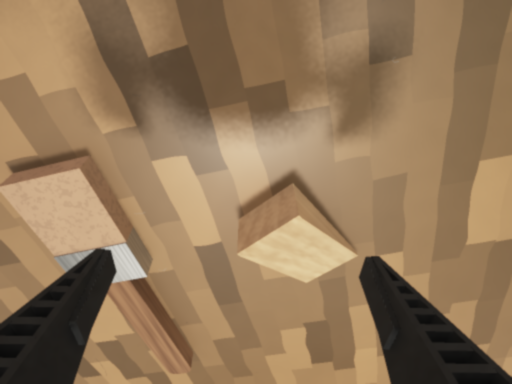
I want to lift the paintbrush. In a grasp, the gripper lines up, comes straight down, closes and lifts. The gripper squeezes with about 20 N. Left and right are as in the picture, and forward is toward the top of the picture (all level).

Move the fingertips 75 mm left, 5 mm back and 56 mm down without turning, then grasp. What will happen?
It's held firmly, and lifts cleanly.
